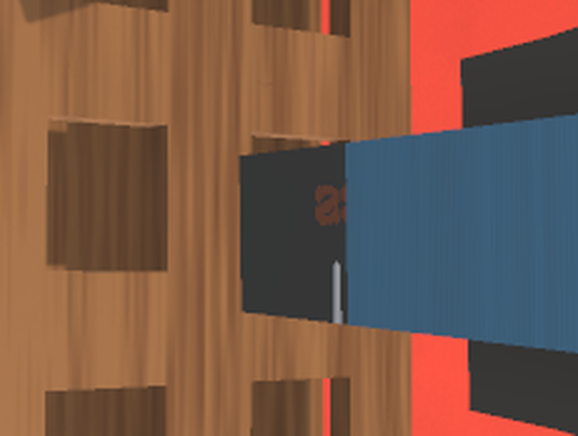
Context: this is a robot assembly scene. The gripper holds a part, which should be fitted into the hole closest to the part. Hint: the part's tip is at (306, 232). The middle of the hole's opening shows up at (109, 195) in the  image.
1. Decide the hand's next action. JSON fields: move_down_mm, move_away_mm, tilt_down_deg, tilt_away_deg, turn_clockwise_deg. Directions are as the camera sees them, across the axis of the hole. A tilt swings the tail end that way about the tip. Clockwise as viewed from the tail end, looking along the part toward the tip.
{"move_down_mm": -4.9, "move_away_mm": -1.4, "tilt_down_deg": 0, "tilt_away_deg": 13, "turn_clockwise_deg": 2}
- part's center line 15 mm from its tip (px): (435, 232)
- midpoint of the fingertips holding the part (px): (498, 233)
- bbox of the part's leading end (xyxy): [240, 161, 370, 306]
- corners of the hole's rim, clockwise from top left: (47, 114), (167, 124), (167, 272), (46, 270)
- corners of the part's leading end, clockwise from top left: (240, 161), (368, 161), (370, 303), (242, 306)
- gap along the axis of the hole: 25.3 mm
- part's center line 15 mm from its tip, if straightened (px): (467, 229)
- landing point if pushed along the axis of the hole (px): (120, 236)
